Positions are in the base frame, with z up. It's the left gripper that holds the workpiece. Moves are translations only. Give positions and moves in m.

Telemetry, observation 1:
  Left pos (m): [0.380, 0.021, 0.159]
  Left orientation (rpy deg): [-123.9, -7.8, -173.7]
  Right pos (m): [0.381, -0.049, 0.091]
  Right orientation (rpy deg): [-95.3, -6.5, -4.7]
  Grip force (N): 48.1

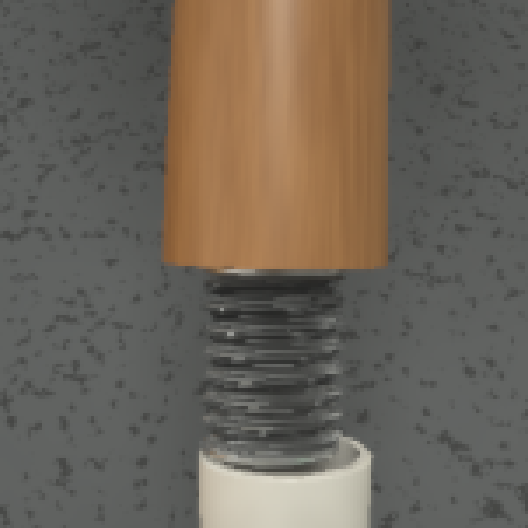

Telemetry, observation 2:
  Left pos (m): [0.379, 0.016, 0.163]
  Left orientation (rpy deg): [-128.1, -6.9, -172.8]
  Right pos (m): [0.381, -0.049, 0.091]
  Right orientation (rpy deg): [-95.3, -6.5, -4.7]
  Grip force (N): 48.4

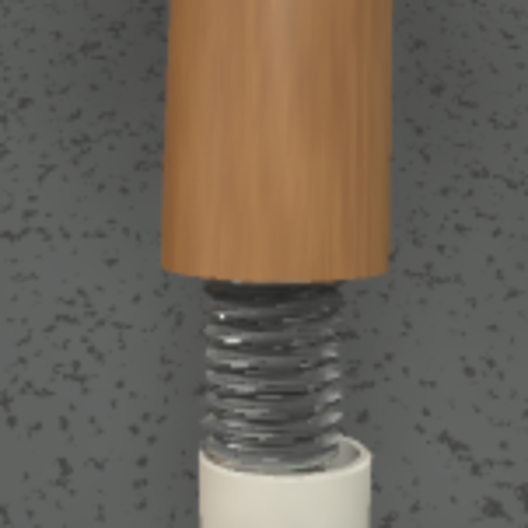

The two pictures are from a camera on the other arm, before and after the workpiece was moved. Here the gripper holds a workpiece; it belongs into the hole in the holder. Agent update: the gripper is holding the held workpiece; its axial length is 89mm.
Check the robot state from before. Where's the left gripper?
[0.379, 0.016, 0.163]
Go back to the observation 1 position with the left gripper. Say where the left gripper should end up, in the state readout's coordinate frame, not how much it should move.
[0.380, 0.021, 0.159]
